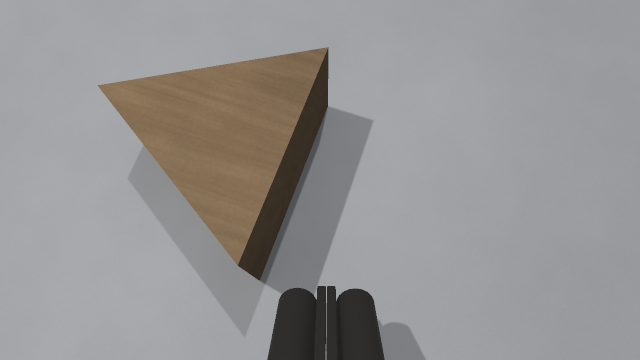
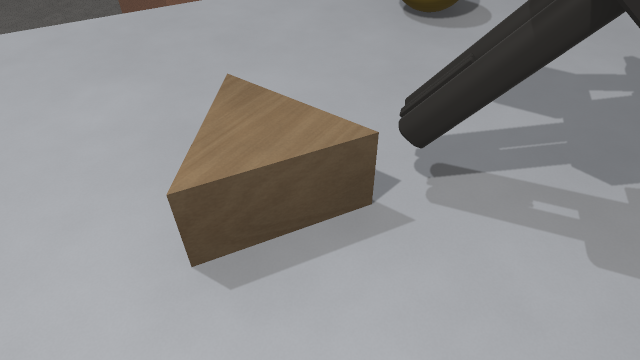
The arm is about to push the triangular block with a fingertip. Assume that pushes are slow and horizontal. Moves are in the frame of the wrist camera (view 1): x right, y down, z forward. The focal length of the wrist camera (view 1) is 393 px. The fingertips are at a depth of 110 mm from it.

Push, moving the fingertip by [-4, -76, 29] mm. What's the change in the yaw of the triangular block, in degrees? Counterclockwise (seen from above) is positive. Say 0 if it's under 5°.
18

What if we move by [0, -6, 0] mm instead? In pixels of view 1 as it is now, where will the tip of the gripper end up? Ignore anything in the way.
[326, 286]

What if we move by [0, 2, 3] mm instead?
[326, 310]
